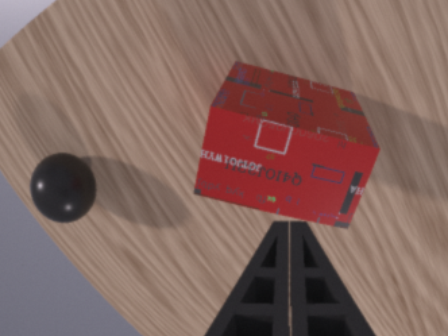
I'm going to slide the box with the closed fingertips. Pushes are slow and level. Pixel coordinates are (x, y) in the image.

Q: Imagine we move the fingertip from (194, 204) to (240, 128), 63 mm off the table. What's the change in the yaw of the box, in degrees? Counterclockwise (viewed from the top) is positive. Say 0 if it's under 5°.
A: -41
